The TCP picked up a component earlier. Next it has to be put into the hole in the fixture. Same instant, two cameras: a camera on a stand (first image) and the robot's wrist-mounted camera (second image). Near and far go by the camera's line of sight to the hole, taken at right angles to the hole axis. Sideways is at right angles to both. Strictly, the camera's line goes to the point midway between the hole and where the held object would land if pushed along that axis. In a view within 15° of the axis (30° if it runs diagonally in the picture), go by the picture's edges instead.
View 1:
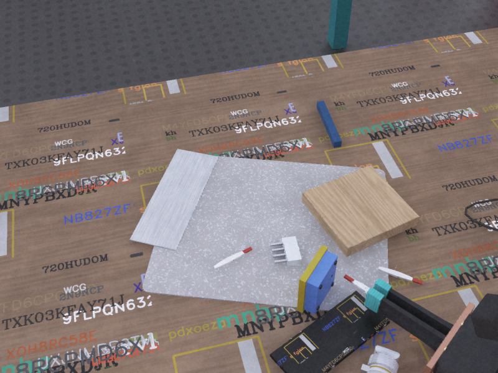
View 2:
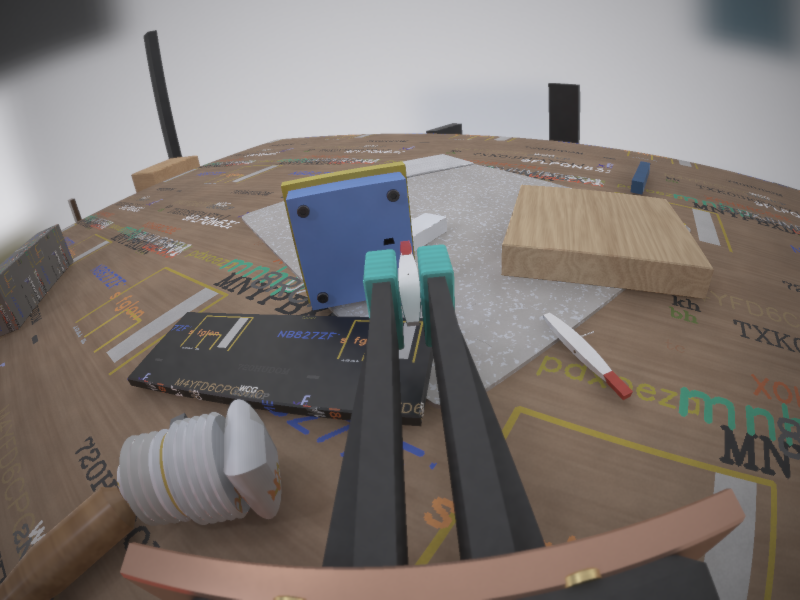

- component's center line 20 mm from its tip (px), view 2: [407, 270]
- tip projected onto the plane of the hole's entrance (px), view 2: [399, 231]
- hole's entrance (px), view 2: [388, 241]
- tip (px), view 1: [344, 275]

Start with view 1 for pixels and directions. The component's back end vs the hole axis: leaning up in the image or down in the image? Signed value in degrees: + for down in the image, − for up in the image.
8

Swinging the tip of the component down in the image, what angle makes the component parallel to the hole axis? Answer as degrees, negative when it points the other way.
8

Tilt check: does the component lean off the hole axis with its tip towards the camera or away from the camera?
away

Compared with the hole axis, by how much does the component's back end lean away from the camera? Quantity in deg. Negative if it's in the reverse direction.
-4
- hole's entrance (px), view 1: [331, 275]
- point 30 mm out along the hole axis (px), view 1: [358, 288]
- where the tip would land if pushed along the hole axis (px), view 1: [334, 270]

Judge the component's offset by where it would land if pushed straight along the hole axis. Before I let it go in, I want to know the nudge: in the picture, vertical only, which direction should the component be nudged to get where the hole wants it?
Down

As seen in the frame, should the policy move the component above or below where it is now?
Below
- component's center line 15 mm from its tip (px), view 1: [357, 283]
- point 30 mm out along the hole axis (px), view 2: [403, 276]
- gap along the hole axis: 12.0 mm
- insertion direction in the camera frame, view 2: [-0.18, -0.51, 0.84]

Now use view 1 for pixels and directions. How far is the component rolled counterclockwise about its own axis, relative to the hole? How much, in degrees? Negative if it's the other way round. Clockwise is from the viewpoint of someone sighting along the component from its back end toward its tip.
0
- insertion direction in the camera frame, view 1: [-0.86, -0.36, 0.36]
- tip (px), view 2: [405, 243]

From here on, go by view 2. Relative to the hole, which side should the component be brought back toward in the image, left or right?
Left

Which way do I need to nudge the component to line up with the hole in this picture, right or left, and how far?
Left, 5.3 mm
